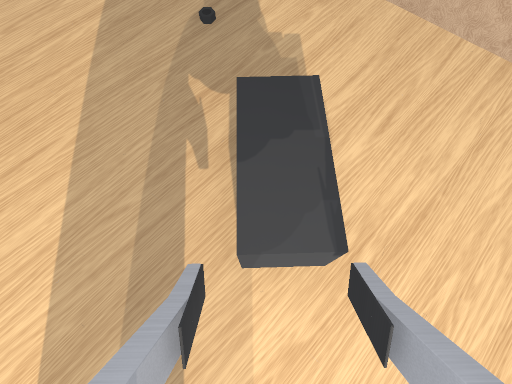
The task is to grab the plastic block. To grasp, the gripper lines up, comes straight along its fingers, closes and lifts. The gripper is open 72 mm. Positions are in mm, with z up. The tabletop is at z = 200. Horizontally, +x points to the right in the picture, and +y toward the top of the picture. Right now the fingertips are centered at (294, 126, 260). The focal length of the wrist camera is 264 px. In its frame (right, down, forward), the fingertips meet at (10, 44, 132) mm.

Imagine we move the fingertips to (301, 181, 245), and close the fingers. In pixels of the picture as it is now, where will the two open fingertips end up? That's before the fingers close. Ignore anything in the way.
(226, 189) and (340, 189)

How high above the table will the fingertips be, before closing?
45 mm

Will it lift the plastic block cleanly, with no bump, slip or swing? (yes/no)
yes

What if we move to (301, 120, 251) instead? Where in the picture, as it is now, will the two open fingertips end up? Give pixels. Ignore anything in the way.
(221, 293) and (359, 292)

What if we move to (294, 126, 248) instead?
(208, 282) and (342, 281)
